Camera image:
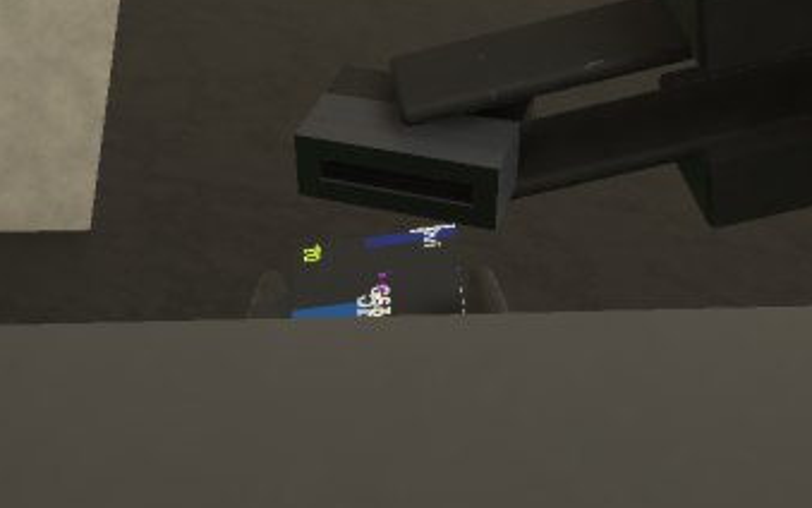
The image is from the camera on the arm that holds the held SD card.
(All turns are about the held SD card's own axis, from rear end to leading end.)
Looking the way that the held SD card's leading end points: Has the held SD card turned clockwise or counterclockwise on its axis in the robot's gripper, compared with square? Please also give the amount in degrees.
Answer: counterclockwise, 8 deg
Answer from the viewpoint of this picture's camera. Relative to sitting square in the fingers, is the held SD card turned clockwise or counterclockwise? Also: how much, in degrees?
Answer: counterclockwise, 8 deg
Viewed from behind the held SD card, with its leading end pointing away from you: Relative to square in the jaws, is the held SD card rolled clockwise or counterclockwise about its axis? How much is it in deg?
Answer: counterclockwise, 8 deg
